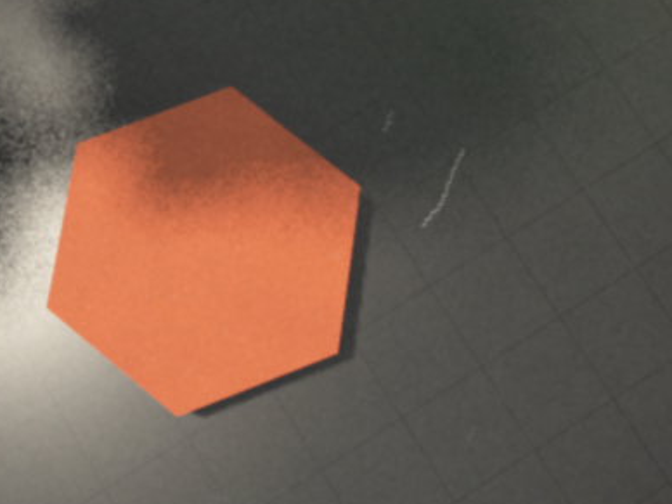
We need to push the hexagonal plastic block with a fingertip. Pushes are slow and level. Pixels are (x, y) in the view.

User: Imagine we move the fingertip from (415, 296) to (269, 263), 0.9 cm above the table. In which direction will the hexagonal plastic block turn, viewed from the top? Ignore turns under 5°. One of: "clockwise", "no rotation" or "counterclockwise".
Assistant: no rotation

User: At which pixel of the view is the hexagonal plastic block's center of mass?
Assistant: (206, 249)

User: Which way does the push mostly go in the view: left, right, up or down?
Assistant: left
